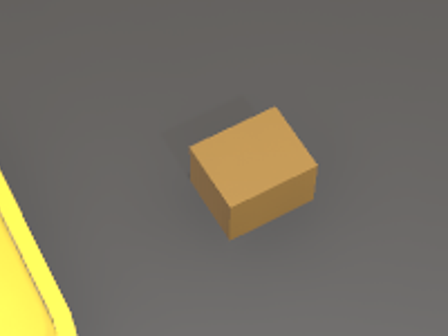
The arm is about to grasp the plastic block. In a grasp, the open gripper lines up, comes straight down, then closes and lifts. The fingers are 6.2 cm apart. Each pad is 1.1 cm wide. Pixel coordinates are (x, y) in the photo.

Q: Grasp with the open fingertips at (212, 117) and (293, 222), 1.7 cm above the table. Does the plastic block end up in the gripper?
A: Yes.
